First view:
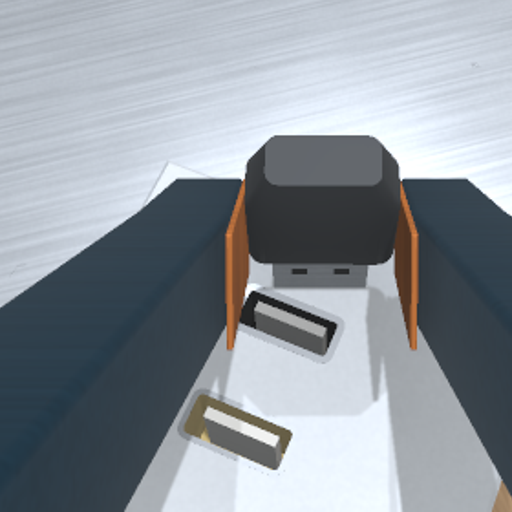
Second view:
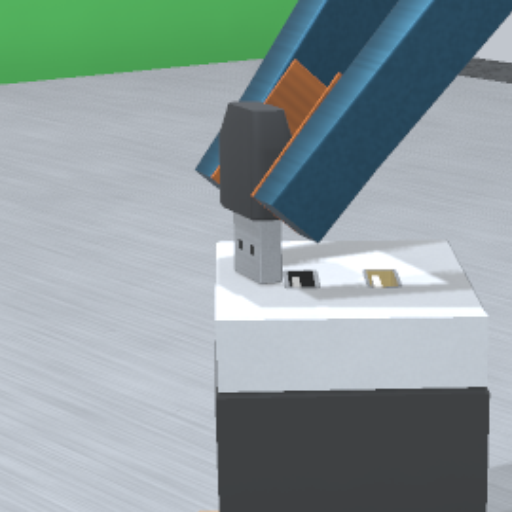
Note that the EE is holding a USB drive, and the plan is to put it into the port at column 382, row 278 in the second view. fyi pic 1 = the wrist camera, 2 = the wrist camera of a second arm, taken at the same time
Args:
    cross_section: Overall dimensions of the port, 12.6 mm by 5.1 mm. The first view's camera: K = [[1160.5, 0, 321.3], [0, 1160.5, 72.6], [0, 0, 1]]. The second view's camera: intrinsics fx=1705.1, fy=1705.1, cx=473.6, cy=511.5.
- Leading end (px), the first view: (319, 272)
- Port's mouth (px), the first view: (237, 431)
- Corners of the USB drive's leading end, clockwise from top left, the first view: (274, 256), (365, 256), (366, 289), (273, 288)
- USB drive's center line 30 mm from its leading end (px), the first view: (323, 164)
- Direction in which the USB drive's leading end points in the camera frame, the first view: [-0.02, 0.54, 0.84]
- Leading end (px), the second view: (258, 276)
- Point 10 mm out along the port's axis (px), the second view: (382, 225)
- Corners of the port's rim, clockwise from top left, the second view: (365, 270), (392, 269), (399, 286), (371, 287)
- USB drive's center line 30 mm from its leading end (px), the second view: (255, 111)
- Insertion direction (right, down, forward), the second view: [-0.02, 0.93, 0.38]
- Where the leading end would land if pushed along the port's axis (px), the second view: (258, 278)
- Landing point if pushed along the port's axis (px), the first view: (319, 273)

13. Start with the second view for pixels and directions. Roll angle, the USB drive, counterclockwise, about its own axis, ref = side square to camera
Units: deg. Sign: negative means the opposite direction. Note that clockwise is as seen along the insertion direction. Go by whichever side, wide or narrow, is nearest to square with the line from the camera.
23.6

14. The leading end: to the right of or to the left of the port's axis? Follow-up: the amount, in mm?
Left, 22.9 mm

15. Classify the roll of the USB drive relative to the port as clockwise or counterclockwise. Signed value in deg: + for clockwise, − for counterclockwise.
-22.7

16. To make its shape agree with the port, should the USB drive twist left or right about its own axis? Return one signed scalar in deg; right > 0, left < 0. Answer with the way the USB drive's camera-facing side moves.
-22.7

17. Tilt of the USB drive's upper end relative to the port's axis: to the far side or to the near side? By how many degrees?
Far side, 1.2°
